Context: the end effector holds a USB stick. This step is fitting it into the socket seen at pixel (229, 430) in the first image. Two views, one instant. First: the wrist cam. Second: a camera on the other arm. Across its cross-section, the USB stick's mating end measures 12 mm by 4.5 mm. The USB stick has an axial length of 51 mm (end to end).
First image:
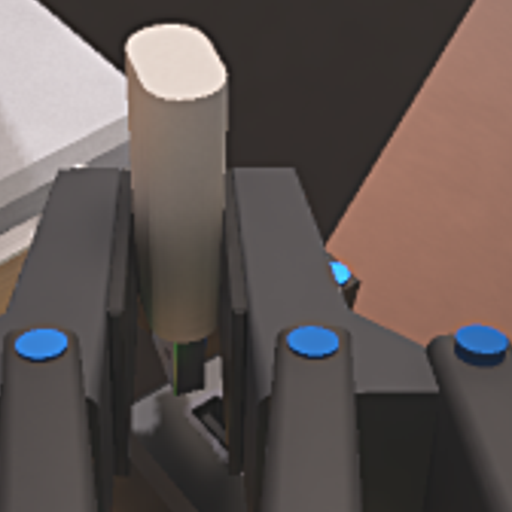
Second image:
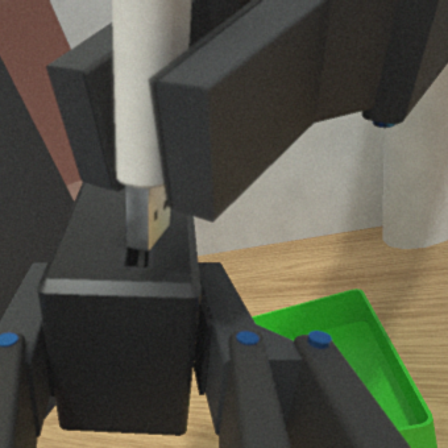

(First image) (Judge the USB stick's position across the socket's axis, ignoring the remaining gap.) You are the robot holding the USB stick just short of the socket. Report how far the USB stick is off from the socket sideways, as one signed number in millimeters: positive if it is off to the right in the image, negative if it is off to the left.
-7.6 mm
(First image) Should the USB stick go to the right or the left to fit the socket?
It should go to the right.
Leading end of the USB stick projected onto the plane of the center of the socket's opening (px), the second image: (148, 274)
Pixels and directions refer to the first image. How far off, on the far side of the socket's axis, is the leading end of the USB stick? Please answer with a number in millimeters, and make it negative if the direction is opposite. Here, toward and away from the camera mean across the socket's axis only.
5.5
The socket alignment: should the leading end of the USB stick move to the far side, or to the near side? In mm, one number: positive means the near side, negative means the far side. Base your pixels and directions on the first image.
5.5
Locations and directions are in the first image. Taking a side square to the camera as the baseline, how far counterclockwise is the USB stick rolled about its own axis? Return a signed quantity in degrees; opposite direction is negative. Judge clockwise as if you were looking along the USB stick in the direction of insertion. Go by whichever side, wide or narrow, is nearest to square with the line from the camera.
16.6
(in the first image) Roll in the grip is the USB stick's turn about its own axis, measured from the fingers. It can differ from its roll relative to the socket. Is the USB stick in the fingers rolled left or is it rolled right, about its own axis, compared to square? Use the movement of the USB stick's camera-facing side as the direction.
Right
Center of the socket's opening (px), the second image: (137, 252)
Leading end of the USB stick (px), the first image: (178, 361)
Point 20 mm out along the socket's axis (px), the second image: (137, 162)
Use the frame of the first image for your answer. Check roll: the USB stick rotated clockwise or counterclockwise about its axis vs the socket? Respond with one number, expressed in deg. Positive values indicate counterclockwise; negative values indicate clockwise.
-18.6
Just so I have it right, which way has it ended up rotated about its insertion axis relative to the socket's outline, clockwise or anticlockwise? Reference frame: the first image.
Clockwise
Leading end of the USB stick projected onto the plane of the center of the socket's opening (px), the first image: (178, 398)
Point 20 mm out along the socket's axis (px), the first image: (234, 341)
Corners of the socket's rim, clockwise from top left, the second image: (128, 239), (150, 239), (148, 267), (123, 266)
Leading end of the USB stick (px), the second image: (148, 235)
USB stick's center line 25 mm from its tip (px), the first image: (176, 234)
